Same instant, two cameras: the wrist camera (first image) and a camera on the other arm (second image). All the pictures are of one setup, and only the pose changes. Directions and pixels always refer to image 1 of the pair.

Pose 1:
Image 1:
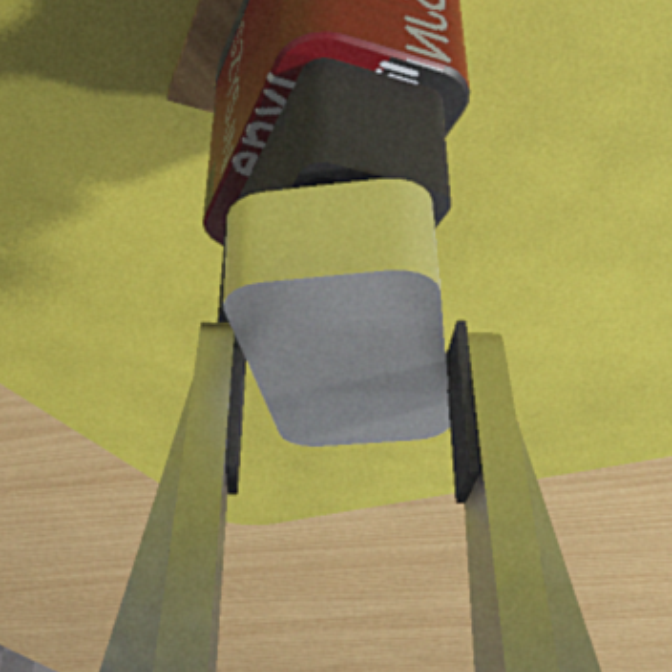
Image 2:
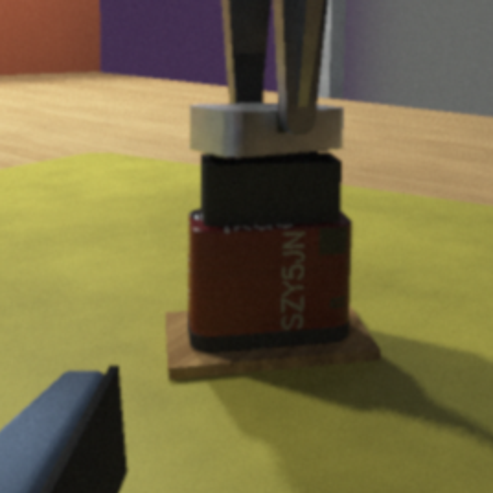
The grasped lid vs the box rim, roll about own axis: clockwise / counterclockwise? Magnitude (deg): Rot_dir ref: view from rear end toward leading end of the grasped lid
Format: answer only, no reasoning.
counterclockwise, 30°
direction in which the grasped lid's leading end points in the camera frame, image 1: [0.01, -0.85, 0.53]

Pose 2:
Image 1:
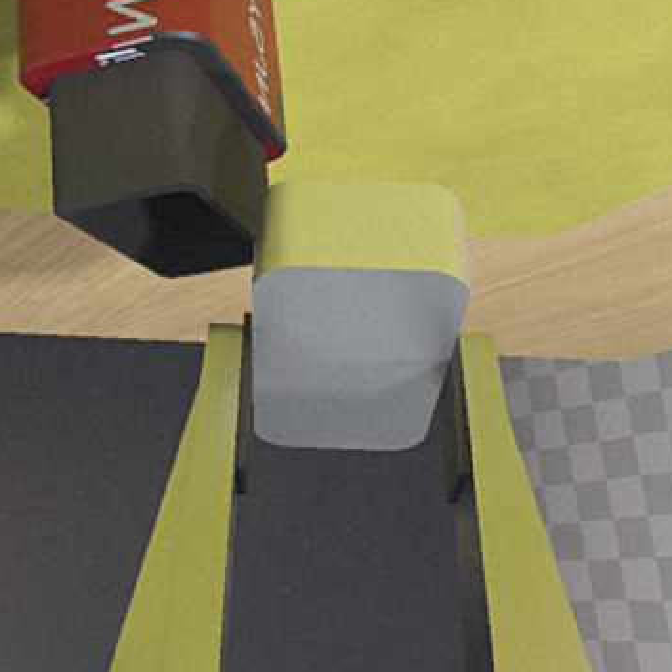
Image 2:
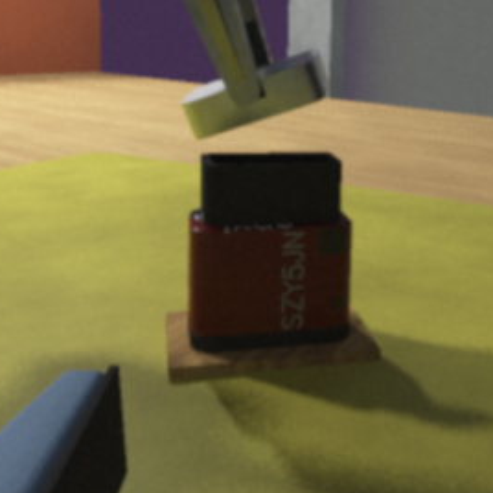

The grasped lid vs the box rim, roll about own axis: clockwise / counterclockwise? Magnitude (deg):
clockwise, 17°
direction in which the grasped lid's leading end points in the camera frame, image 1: [0.04, -0.83, 0.56]
